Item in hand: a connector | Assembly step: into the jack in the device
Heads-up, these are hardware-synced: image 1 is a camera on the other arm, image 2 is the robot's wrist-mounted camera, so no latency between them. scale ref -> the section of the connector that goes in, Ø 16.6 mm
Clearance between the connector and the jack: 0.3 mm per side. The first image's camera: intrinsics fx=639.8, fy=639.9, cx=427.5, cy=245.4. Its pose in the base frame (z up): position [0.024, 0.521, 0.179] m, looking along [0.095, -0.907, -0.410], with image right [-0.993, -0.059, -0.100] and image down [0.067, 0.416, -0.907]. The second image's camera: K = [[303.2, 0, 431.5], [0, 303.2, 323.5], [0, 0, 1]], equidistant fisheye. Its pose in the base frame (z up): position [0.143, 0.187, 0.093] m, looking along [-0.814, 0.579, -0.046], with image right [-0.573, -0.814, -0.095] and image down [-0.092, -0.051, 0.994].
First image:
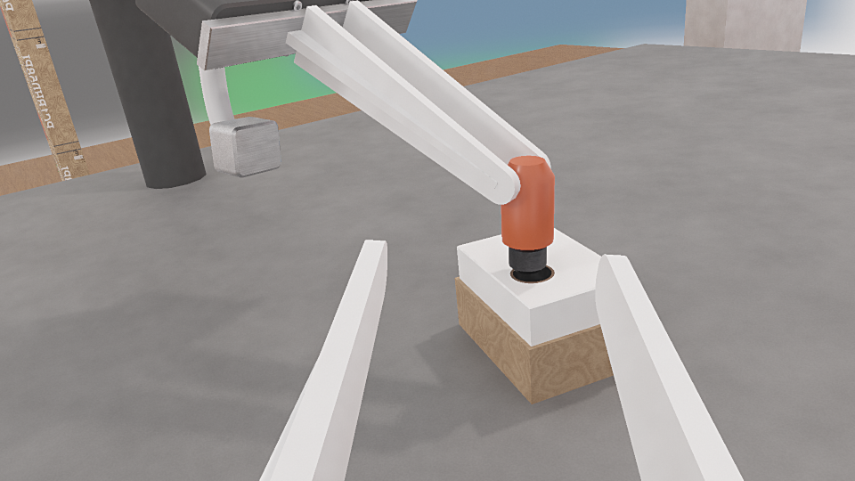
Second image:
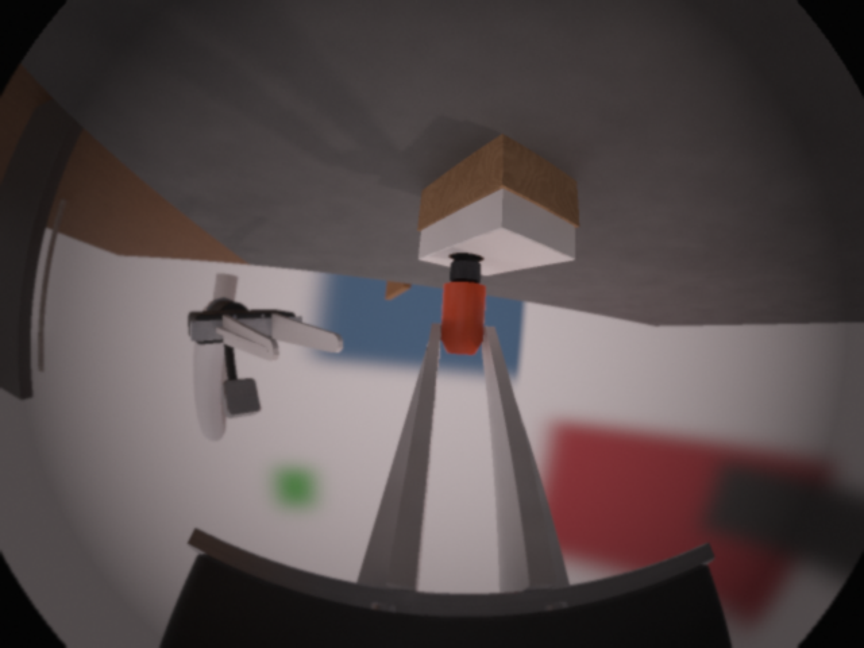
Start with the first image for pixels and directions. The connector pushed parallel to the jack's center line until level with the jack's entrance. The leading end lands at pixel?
(527, 272)
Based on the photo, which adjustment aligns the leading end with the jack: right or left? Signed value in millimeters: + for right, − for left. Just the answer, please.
1.9
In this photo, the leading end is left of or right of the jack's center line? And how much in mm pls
left, 1.9 mm
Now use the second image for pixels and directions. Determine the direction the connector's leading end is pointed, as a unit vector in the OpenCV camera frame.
[0.06, -1.00, 0.03]
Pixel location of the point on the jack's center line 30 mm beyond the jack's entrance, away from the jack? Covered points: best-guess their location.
(461, 312)
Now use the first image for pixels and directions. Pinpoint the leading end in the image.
(527, 268)
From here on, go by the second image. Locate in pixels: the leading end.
(466, 260)
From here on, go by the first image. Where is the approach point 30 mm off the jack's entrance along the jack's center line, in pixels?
(529, 210)
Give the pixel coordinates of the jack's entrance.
(532, 273)
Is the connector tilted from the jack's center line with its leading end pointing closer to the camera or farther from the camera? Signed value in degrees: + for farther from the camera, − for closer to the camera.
-1.0
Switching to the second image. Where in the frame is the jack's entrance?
(466, 257)
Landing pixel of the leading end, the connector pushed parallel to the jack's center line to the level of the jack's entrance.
(466, 256)
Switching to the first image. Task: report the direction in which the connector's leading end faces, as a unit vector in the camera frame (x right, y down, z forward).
[0.06, 0.91, 0.40]
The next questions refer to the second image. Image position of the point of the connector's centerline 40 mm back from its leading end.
(462, 335)
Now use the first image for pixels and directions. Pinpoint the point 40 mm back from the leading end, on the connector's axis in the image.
(527, 182)
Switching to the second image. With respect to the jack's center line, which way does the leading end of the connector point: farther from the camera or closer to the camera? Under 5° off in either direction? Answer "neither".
neither
